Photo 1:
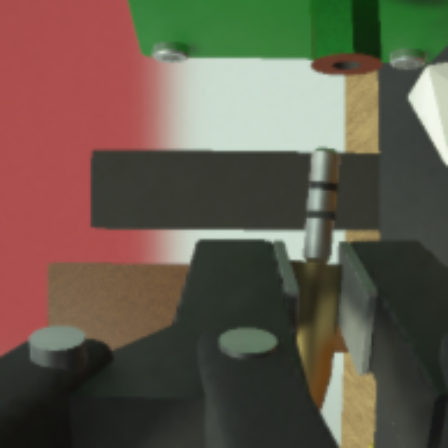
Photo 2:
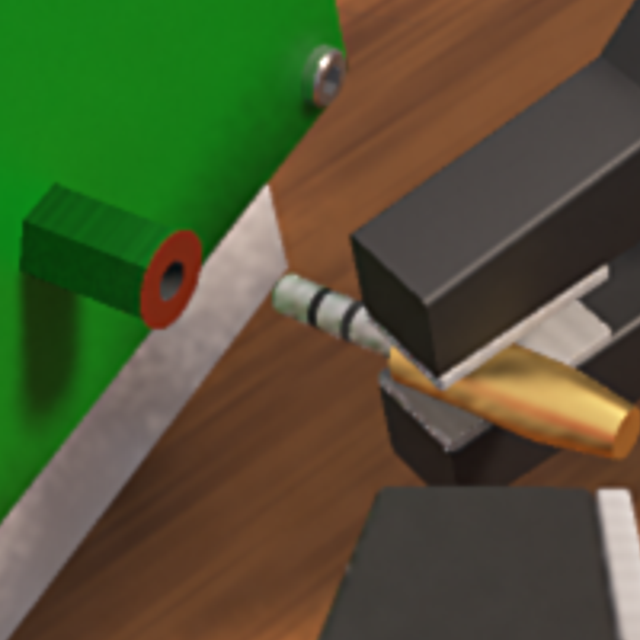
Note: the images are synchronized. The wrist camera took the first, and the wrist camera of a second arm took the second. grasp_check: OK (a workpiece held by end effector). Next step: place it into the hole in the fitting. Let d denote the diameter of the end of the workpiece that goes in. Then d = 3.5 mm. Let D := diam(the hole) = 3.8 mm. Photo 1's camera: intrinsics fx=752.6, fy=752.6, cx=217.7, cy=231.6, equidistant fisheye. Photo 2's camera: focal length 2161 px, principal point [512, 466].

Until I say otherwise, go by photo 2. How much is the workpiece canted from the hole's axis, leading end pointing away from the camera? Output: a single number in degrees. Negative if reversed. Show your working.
Leading end at [281, 291]
30 mm back along its center line: [575, 412]
If it were straight, that would be at [593, 411]
The difference has a component of 13.3 px toward the camera
At about 3.78 px/mm, that's 13.3 / 3.78 = 3.5 mm
Its tail end leans asin(3.5 / 30) = 7° that way, so its leading end points away from the camera
=> 7
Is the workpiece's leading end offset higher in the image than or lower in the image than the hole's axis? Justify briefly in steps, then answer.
Leading end at [281, 291], hole at [171, 280]
Gap along the axis ≈ 11.4 mm
Pushed straight in, it lands at [171, 249]
Its miss has a component of 28.7 px up in the image
Scale that way ≈ 11.39 px/mm
Offset = 28.7 / 11.39 = 2.5 mm
=> higher
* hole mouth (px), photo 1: [346, 65]
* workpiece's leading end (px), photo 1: [326, 149]
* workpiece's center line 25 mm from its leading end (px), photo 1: [307, 350]
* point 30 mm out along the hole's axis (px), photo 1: [350, 300]
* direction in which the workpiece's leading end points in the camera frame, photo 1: [0.10, -1.00, 0.01]
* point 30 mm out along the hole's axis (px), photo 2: [467, 395]
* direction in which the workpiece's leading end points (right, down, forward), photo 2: [-0.83, -0.36, 0.43]
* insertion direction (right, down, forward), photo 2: [-0.88, -0.35, 0.32]
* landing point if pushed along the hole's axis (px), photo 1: [324, 61]
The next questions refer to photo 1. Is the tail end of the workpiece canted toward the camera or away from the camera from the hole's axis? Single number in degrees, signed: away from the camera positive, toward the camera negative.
4
